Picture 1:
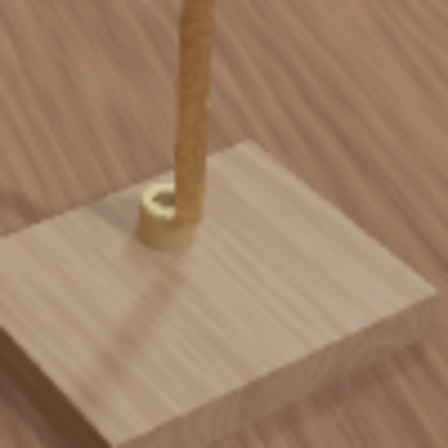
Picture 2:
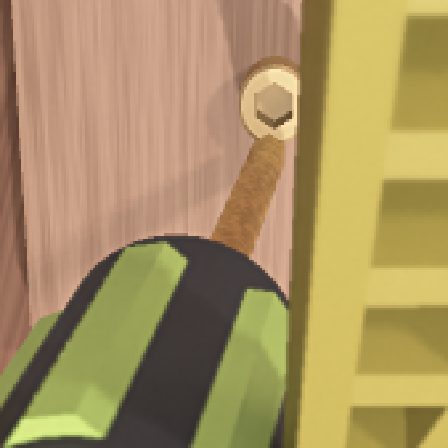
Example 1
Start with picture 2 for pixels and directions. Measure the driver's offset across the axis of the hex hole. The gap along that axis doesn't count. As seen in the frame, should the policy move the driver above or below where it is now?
Above
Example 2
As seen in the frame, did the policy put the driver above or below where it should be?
Below
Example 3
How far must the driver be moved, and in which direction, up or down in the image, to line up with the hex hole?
4.9 mm up
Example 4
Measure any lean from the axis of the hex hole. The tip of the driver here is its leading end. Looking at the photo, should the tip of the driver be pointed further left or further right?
It should be pointed further left.
